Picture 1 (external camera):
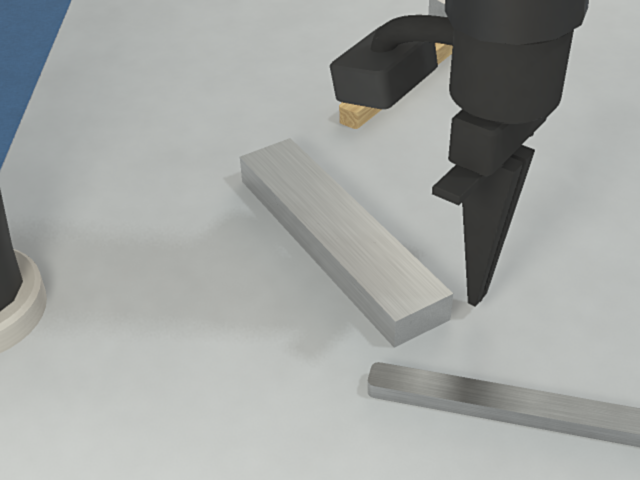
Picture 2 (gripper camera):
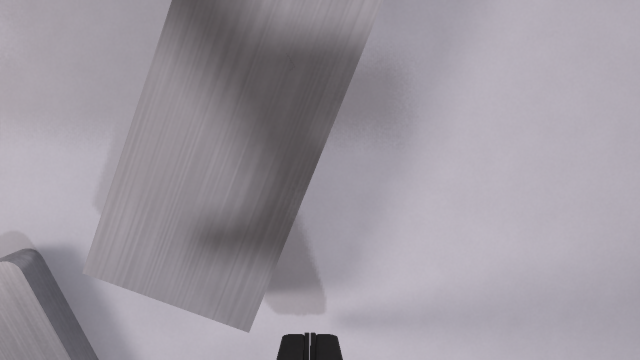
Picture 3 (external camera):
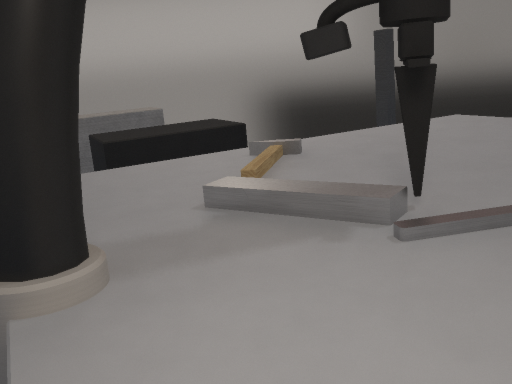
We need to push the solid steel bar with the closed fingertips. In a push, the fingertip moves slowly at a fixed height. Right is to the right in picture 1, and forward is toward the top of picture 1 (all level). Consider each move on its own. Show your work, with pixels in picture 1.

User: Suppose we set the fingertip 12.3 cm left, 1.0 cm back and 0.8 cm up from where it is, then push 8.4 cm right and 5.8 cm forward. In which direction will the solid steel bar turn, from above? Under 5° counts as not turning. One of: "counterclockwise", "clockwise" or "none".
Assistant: Center of mass: [336, 231]
Path: [281, 306] to [410, 241]
Looking along the push, its line passes 4.3 cm right of the center of mass.
Pushing on the right turns it counterclockwise.
Answer: counterclockwise

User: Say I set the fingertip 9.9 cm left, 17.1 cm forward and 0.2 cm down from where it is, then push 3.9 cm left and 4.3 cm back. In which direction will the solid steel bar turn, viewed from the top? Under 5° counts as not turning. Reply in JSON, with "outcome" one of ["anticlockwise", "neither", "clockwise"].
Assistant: Center of mass: [336, 231]
Path: [320, 146] to [267, 181]
Looking along the push, its line passes 7.8 cm right of the center of mass.
Pushing on the right turns it counterclockwise.
Answer: {"outcome": "anticlockwise"}

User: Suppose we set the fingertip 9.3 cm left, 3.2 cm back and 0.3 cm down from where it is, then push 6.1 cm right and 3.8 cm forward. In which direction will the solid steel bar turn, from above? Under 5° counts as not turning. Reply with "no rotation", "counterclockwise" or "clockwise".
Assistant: Center of mass: [336, 231]
Path: [330, 342] to [426, 296]
Looking along the push, its line passes 8.1 cm right of the center of mass.
Pushing on the right turns it counterclockwise.
Answer: counterclockwise
